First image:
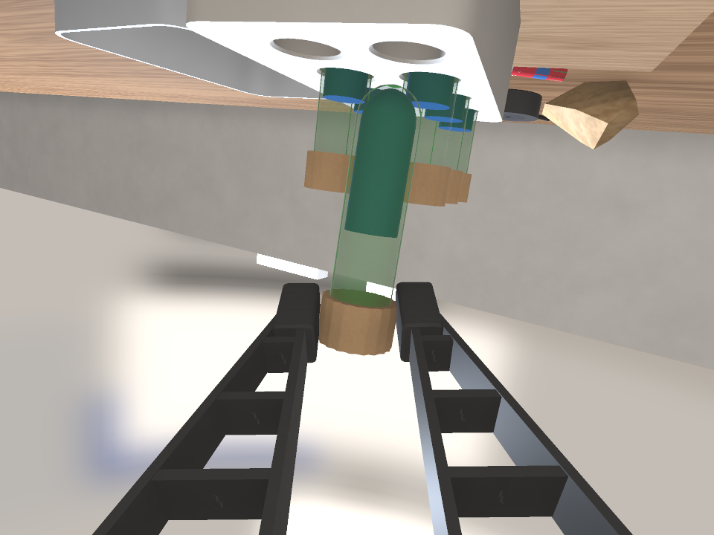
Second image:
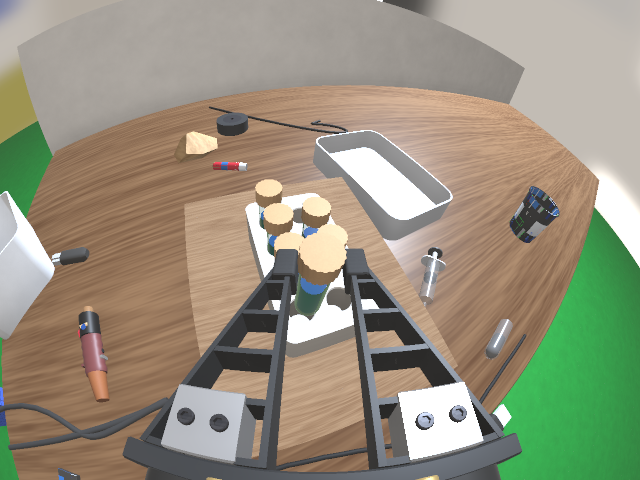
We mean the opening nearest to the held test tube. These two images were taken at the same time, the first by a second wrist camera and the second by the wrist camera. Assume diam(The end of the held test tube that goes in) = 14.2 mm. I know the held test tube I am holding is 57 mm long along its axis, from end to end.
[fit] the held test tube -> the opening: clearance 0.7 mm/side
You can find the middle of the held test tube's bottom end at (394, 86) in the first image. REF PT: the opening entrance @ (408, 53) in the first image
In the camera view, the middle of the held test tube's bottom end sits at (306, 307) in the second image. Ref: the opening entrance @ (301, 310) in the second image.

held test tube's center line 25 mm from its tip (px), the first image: (375, 202)
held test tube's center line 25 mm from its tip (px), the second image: (311, 288)
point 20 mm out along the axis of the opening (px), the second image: (304, 294)
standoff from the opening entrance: 7.0 mm
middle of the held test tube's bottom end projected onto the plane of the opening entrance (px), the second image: (305, 312)
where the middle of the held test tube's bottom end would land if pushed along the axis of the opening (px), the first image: (398, 51)
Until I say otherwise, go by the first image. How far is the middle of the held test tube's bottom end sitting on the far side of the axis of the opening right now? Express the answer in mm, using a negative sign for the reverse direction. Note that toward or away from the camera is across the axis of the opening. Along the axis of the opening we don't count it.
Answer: -1.2
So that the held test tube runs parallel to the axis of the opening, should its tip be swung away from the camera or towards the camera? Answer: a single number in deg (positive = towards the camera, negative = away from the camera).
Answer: 4
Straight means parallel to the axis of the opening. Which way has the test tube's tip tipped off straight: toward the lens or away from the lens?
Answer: Away from the lens, by 4°.
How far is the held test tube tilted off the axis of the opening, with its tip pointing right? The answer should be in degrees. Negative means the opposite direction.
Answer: 1
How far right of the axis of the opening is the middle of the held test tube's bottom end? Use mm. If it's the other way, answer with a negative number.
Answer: -2.1
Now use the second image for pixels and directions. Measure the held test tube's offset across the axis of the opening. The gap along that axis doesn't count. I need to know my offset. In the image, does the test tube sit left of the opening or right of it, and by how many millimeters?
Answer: Right of it, 2.3 mm
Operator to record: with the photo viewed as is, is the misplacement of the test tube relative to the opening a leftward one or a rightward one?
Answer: Rightward
